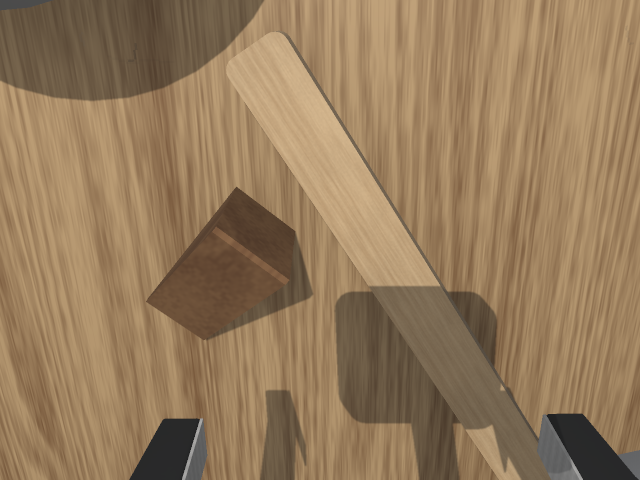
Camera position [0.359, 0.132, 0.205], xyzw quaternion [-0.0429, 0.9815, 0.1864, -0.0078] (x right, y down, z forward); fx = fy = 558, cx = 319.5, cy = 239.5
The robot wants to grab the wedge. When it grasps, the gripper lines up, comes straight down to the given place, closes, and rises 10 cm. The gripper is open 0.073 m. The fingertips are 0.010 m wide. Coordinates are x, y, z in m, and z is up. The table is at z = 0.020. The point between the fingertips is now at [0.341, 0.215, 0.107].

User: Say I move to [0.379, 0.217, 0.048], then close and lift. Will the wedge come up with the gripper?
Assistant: No

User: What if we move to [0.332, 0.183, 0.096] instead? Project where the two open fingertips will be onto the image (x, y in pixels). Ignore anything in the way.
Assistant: [256, 287] and [594, 282]

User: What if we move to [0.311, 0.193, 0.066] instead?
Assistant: [343, 276] and [610, 272]

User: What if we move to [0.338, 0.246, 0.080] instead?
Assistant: [233, 459] and [490, 456]

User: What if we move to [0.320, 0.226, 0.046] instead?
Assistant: [303, 339] and [525, 336]

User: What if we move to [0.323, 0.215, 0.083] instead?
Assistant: [290, 377] and [571, 373]
